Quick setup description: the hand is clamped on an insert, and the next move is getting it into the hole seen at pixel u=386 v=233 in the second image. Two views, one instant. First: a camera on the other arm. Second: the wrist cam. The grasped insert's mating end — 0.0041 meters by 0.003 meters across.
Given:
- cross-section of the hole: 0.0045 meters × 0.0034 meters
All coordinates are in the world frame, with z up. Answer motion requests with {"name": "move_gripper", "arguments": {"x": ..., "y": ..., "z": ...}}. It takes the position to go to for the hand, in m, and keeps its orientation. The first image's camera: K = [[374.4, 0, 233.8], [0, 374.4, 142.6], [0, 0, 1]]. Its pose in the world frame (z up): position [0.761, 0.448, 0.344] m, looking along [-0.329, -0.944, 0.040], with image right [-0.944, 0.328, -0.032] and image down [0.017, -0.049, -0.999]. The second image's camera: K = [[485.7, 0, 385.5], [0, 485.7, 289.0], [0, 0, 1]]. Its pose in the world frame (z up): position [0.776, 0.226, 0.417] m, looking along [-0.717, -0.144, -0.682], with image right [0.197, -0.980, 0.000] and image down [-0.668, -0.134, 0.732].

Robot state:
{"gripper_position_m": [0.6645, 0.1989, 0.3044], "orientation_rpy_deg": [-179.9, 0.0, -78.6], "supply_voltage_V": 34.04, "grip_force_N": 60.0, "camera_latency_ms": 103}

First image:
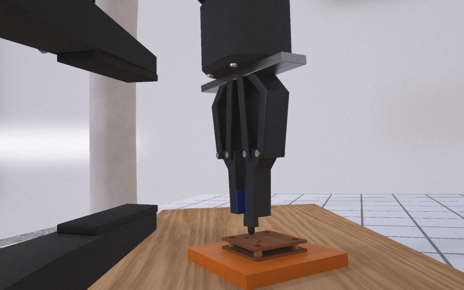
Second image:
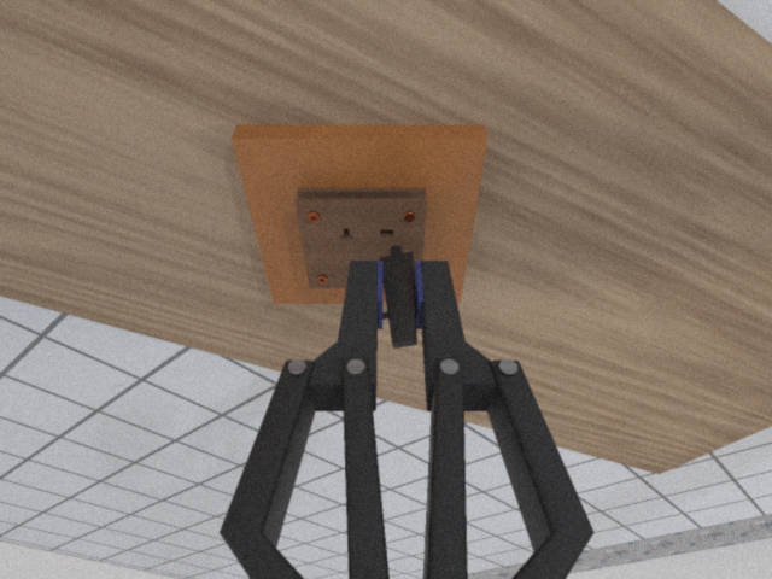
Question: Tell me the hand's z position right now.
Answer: 0.3044
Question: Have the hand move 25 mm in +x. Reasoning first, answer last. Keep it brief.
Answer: Now at [0.6645, 0.1989, 0.3044]
Move by [0.0250, 0.0000, 0.0000]
x: 0.6645 + 0.0250 = 0.6895
y: 0.1989 + 0.0000 = 0.1989
z: 0.3044 + 0.0000 = 0.3044
Answer: {"name": "move_gripper", "arguments": {"x": 0.6895, "y": 0.1989, "z": 0.3044}}
